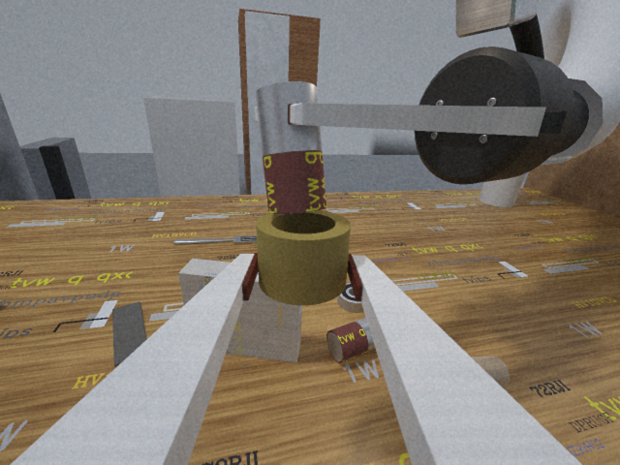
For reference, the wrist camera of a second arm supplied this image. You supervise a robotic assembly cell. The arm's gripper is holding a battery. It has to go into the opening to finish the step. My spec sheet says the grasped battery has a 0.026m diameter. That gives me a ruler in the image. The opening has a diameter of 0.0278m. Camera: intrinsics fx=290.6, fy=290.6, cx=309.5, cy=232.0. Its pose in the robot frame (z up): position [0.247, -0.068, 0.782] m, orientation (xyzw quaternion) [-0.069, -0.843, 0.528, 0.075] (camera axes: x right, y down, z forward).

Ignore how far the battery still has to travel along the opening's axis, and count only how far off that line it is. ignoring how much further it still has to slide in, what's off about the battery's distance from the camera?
it's too far
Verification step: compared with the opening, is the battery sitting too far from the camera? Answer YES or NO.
YES
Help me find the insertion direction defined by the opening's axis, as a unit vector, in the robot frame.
[-0.01, 0.08, -1.00]
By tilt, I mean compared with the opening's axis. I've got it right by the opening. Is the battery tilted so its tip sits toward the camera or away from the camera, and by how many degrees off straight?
Tip toward the camera, 11°
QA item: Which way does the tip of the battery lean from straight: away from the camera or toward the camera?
The tip leans 11° toward the camera.
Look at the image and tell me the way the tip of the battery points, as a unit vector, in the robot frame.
[-0.09, 0.28, -0.96]
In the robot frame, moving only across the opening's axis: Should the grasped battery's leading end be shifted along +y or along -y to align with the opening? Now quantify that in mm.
6.4 mm +y
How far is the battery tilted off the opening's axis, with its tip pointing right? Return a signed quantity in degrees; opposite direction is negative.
+6
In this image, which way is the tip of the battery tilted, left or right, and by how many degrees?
Right, 6 degrees
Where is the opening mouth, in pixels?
[303, 222]
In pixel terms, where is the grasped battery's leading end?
[297, 210]
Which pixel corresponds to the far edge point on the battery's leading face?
[298, 207]
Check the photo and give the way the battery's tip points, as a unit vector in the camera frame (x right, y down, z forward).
[0.09, 0.98, 0.18]
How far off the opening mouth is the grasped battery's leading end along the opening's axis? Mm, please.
3.4 mm
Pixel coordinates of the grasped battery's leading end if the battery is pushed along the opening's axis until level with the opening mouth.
[297, 217]
